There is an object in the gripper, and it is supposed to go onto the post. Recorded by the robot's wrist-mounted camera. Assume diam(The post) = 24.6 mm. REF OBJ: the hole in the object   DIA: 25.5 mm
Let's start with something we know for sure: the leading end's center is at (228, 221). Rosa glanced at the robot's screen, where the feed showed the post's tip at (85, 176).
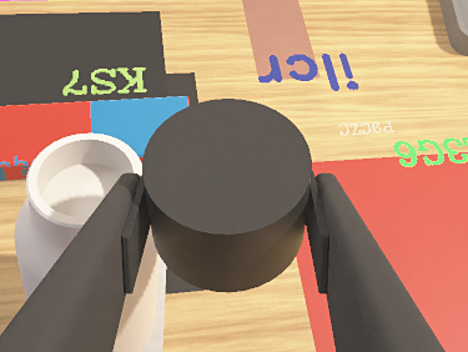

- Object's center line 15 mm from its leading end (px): (227, 174)
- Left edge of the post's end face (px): (29, 174)
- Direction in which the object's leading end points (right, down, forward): [0.00, 0.73, 0.68]
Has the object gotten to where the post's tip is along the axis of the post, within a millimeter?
No
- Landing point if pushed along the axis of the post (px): (224, 240)
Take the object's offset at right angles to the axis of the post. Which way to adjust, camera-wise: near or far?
Far.
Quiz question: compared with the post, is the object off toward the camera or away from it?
Toward it
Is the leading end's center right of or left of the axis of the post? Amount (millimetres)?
Right, 29 mm
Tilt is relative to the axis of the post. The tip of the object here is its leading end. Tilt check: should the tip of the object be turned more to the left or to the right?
left
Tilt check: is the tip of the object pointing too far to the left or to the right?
right
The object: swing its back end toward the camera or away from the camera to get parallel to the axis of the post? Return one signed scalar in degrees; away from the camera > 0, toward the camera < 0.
-0.9
